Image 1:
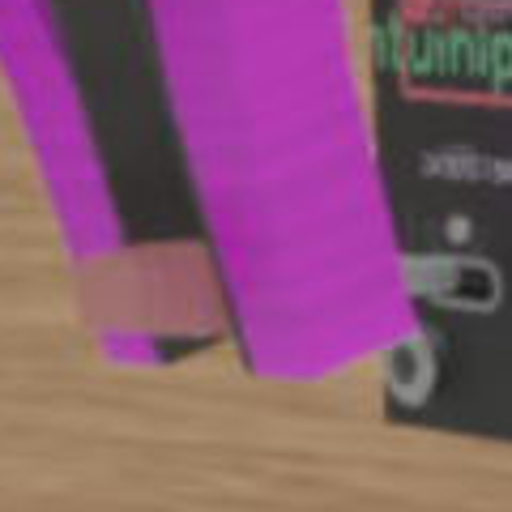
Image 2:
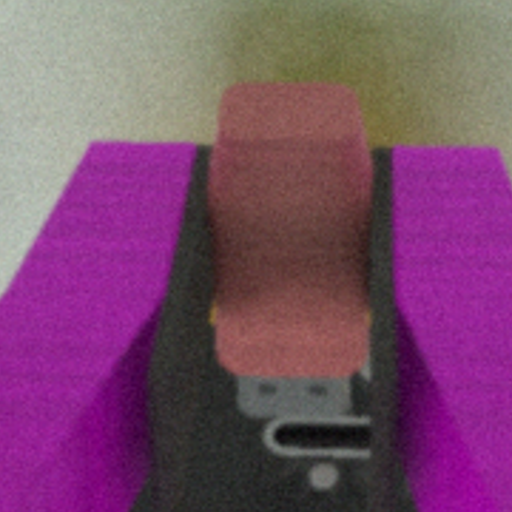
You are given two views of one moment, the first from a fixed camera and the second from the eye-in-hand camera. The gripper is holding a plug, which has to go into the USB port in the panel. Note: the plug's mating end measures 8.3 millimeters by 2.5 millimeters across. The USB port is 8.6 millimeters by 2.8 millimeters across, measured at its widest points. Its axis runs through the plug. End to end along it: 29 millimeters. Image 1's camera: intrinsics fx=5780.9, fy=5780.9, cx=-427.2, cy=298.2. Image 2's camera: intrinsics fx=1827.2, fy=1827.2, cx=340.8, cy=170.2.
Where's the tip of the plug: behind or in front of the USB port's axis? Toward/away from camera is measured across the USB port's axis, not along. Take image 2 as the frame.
in front
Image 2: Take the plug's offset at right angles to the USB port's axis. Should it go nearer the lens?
No
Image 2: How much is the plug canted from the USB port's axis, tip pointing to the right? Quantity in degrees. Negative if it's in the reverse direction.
-2
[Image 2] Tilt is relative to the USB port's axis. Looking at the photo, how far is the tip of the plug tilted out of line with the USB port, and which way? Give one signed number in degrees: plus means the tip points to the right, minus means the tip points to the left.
-2°
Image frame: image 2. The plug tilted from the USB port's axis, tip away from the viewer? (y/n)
yes
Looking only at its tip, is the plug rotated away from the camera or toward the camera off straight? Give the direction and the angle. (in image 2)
Away from the camera, 3°
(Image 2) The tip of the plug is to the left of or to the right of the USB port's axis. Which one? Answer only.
left
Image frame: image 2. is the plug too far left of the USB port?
yes
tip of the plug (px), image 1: (429,274)
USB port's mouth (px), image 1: (462,282)
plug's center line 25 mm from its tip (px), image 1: (155,290)
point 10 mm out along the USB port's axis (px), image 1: (358,296)
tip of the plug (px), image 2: (294,406)
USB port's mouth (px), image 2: (327,436)
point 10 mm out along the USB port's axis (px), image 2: (322,344)
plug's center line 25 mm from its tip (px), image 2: (290,159)
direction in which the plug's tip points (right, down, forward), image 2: [-0.01, 0.74, 0.68]
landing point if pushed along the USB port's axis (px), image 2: (297,448)
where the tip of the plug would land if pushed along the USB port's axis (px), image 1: (479,267)
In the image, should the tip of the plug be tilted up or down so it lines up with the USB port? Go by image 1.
up
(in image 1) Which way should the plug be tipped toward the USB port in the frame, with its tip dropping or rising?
rising
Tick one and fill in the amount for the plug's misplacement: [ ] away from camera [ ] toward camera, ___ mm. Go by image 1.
Toward camera, 2.4 mm
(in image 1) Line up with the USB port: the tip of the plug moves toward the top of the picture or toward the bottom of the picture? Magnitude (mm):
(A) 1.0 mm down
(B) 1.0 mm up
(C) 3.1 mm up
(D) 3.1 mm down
A
